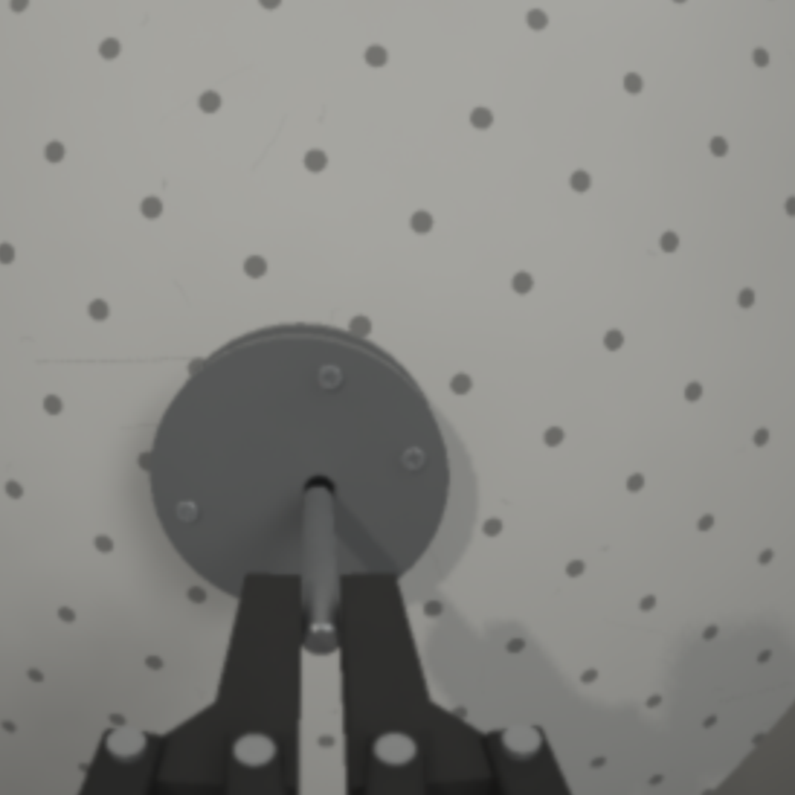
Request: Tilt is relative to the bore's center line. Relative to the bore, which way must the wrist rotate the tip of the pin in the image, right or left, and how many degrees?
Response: Right, 2 degrees
